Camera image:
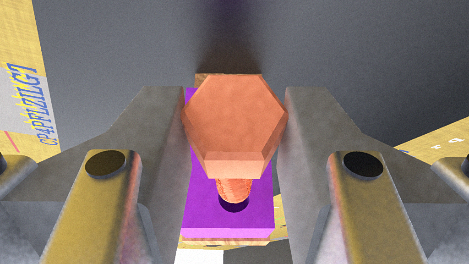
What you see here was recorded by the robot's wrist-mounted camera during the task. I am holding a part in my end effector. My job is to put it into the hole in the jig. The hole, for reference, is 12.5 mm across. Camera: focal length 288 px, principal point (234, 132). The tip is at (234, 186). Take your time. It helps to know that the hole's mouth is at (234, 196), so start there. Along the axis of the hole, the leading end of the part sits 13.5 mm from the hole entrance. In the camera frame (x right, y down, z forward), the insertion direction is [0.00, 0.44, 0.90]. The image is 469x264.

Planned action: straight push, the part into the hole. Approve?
Yes. It's lined up and straight, so guide it straight in.
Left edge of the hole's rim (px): (218, 196)
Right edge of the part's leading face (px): (250, 186)
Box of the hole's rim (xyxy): [218, 181, 249, 212]
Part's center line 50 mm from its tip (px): (234, 116)
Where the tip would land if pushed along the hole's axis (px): (234, 196)
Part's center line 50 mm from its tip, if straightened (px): (234, 116)
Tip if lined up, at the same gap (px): (234, 186)
